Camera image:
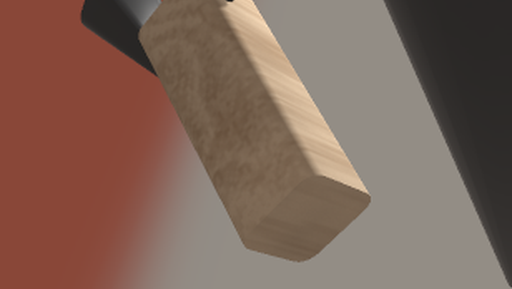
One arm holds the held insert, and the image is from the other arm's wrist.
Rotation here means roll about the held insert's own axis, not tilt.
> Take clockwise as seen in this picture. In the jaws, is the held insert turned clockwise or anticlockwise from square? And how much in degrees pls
clockwise, 18°

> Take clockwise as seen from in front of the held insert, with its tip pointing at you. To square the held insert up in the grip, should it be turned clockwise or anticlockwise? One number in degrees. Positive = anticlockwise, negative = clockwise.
18

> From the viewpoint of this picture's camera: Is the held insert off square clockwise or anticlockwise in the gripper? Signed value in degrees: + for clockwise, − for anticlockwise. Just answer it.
18

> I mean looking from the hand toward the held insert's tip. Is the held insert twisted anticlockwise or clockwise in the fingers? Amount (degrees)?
anticlockwise, 18°

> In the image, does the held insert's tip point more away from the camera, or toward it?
toward
